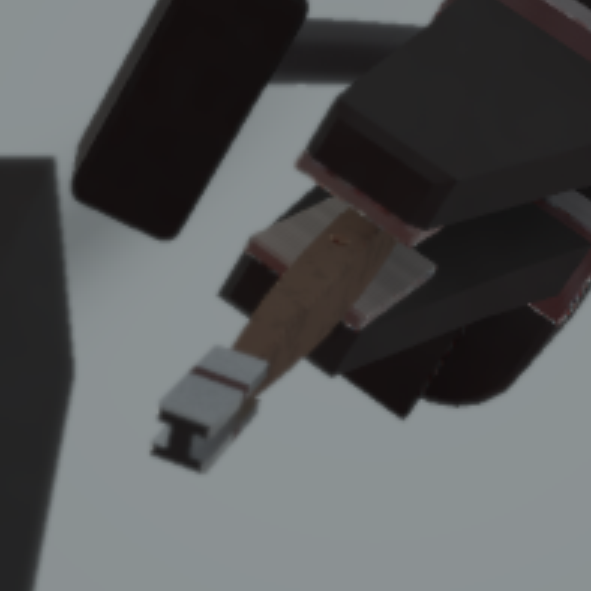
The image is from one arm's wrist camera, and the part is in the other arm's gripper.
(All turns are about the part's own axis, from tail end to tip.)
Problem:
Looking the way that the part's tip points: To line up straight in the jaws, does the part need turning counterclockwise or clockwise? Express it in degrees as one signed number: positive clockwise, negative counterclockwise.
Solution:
-16
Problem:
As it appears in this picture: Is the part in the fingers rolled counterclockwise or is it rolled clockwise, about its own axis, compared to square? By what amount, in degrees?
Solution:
16° counterclockwise
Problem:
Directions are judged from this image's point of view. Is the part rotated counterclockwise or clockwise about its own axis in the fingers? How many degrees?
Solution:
16° counterclockwise
